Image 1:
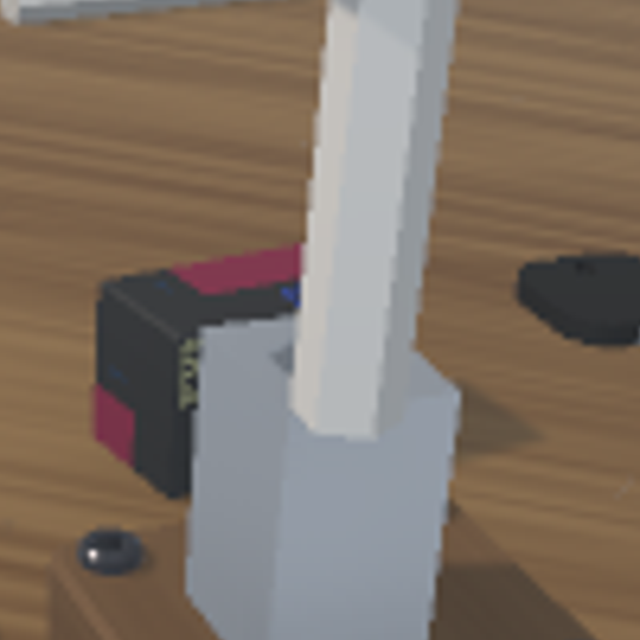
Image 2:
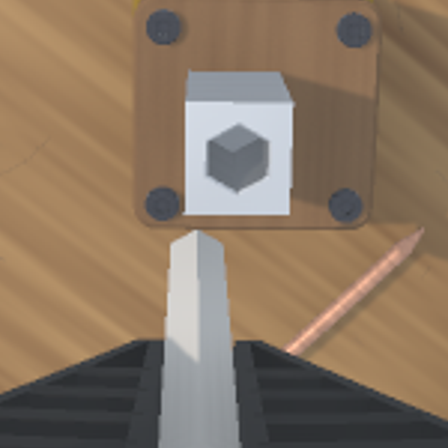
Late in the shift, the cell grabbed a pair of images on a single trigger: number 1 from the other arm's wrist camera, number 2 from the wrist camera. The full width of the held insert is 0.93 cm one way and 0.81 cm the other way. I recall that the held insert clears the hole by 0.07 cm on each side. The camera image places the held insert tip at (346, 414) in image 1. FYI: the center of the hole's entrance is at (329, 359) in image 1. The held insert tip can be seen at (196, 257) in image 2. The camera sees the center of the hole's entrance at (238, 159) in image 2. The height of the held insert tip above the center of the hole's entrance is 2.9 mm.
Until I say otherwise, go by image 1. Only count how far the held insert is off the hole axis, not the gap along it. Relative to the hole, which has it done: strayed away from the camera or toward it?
toward
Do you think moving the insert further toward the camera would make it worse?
Yes
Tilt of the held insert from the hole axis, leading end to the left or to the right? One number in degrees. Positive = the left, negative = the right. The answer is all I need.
+0.4
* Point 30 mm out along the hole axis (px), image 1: (363, 20)
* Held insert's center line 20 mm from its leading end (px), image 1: (373, 178)
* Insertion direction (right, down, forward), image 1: [-0.09, 0.84, 0.54]
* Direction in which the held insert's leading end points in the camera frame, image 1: [-0.10, 0.84, 0.53]
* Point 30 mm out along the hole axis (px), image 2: (246, 221)
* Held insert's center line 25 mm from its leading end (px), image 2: (197, 323)
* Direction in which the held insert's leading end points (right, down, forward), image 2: [-0.02, -0.22, 0.98]
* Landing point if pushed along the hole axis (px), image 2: (196, 251)
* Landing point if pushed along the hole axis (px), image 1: (343, 446)
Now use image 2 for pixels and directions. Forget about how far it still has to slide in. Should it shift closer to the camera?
Yes
